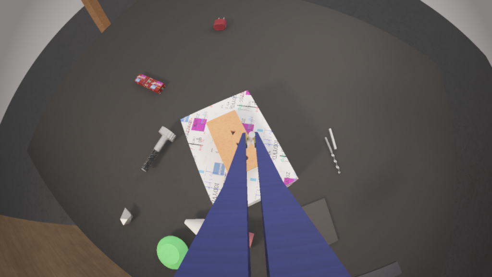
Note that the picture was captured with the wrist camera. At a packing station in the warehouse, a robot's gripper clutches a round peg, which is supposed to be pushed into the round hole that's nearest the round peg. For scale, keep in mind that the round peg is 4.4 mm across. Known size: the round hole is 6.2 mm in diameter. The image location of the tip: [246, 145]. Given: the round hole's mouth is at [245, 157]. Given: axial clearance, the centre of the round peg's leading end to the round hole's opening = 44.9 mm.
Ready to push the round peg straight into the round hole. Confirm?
Not yet. Tilt the round peg's tail end 7° left and 9° farther from the camera, pivoting on its tip. Move the round peg 3 mm left and 3 mm farther from the camera. Then slide it straight in.
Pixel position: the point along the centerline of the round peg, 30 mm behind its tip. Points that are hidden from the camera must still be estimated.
[250, 136]
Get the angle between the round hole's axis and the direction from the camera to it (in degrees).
17°
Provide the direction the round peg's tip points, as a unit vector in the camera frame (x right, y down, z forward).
[-0.12, 0.24, 0.96]
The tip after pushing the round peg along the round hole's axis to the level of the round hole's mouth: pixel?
[248, 160]
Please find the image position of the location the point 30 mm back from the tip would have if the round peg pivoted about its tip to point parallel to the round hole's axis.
[244, 131]
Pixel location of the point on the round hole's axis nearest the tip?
[242, 142]
